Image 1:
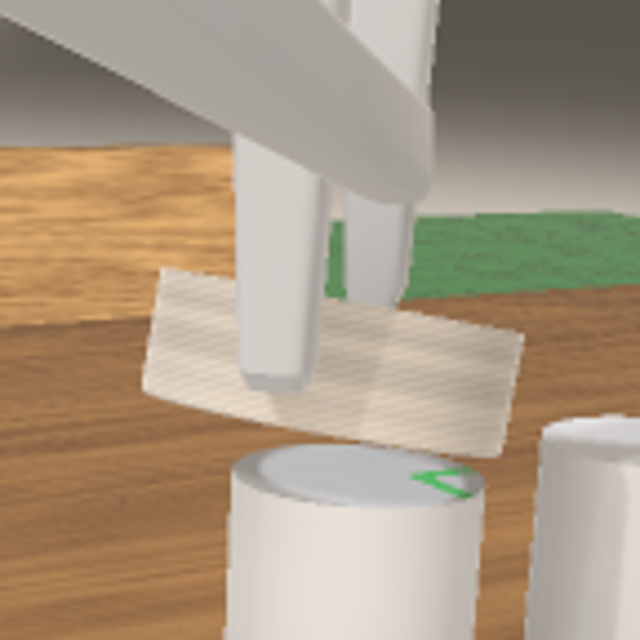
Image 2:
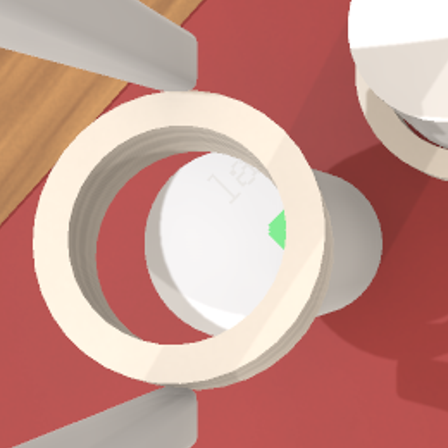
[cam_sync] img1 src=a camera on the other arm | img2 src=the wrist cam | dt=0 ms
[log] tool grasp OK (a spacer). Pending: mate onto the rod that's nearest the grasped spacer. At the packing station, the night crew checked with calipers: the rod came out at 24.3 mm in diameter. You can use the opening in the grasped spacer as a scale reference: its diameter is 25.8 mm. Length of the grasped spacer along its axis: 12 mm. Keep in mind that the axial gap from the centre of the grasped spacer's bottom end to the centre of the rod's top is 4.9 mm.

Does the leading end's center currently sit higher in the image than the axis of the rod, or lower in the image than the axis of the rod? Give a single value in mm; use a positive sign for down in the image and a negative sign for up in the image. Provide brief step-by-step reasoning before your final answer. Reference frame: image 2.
Leading end at (194, 250), rod at (233, 243)
Gap along the axis ≈ 4.9 mm
Pushed straight on, it lands at (205, 250)
Its miss has a component of 6.4 px down in the image
Scale that way ≈ 7.78 px/mm
Offset = 6.4 / 7.78 = 0.8 mm
Answer: 0.8
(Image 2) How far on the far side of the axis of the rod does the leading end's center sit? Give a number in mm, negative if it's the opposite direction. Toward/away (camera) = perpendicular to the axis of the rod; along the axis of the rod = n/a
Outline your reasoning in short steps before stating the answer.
Image 2: leading end at (194, 250), rod at (233, 243)
Image 1: leading end at (321, 422), rod at (358, 474)
Let g be the gap along the axis, d the offset away from image 2's camera, and s the offset downward in image 2
s ≈ 0.8 mm
In image 2 it looks 4.8 mm out along the axis: 0.26 g + 0.97 d - 0.01 s = 4.8
In image 1 it looks 4.7 mm out along the axis: 0.97 g + 0.04 d - 0.24 s = 4.7
Solving: g = 4.9 mm, d = 3.6 mm
Answer: 3.6
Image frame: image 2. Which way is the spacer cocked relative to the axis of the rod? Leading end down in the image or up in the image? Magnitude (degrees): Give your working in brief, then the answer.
Leading end at (194, 250)
10 mm back along its center line: (177, 235)
If it were straight, that would be at (169, 251)
The difference has a component of 15.7 px up in the image
At about 8.57 px/mm, that's 15.7 / 8.57 = 1.8 mm
Its rear end leans asin(1.8 / 10) = 10° that way, so its leading end points down in the image
Answer: 10° down
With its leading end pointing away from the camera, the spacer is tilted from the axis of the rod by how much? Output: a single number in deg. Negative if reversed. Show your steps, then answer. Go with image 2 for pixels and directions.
Leading end at (194, 250)
10 mm back along its center line: (177, 235)
If it were straight, that would be at (169, 251)
The difference has a component of 7.5 px closer to the camera
At about 8.15 px/mm, that's 7.5 / 8.15 = 0.9 mm
Its rear end leans asin(0.9 / 10) = 5° that way, so its leading end points farther from the camera
Answer: 5
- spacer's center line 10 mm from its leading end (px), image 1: (340, 318)
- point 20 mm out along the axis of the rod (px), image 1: (371, 264)
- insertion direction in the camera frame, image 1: [-0.06, 0.95, 0.30]
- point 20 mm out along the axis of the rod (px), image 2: (186, 244)
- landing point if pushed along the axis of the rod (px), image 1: (319, 472)
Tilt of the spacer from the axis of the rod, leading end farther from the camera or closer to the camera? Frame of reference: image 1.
closer
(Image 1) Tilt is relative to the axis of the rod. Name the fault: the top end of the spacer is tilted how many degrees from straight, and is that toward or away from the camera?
10 degrees away from the camera
